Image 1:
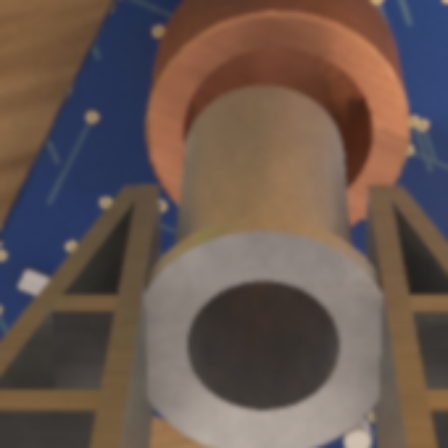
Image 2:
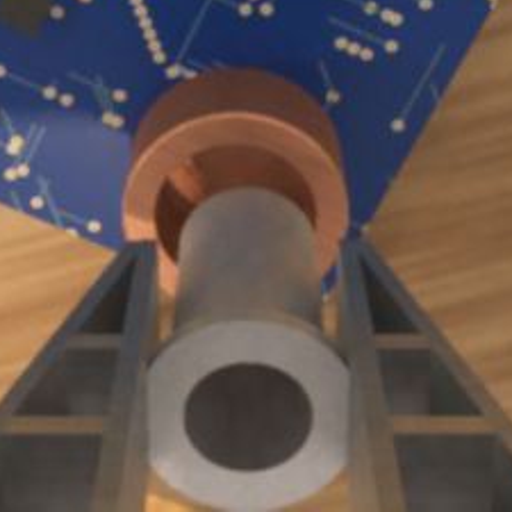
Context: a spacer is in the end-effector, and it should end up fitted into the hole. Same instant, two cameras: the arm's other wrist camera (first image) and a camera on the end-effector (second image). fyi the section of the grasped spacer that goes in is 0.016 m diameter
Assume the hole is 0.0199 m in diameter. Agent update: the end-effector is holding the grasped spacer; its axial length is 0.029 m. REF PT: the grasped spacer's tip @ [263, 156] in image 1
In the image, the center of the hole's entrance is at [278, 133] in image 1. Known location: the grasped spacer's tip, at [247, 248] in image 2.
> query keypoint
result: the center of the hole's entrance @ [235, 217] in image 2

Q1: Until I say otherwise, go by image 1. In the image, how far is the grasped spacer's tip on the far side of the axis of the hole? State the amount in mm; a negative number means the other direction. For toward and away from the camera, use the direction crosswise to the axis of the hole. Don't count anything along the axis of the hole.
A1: -0.7
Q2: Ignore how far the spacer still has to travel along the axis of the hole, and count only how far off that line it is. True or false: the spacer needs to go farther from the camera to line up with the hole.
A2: True
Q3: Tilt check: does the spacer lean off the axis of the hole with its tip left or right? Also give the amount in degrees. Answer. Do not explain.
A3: 0°
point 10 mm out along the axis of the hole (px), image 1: [279, 185]
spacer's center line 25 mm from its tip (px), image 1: [263, 313]
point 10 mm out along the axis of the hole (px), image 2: [234, 263]
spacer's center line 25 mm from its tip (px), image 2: [248, 388]
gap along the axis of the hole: 5.7 mm
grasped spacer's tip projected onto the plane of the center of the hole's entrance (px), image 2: [247, 222]
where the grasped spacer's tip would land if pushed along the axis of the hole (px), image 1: [263, 128]
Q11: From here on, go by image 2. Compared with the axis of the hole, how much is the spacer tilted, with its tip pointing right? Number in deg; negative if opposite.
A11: 0
